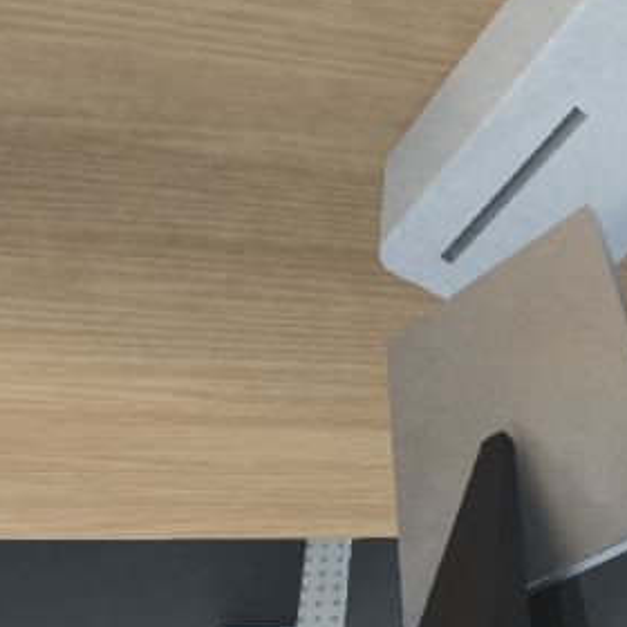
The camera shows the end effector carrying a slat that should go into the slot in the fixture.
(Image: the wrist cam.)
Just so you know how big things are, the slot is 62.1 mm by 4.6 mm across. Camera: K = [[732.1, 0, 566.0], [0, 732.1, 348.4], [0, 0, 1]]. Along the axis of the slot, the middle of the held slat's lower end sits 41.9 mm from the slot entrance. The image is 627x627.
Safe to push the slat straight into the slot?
No. Swing the slat's back end 5 degrees left and 3 degrees to the near side, pivoting on its leading end. Turn it 13 degrees counterclockwise, as seen from its back end. Move the slat 7.9 mm right and 6.0 mm to the far side. Then push it straight in.
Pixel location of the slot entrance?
(508, 191)
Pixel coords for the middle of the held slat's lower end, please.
(485, 279)
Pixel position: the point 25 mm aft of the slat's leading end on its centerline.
(500, 362)
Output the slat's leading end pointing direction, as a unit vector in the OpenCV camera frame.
[-0.20, -0.77, 0.61]
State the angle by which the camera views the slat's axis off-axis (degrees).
46
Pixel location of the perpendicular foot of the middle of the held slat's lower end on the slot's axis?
(520, 295)
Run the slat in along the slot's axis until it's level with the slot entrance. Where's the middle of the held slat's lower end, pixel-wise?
(478, 175)
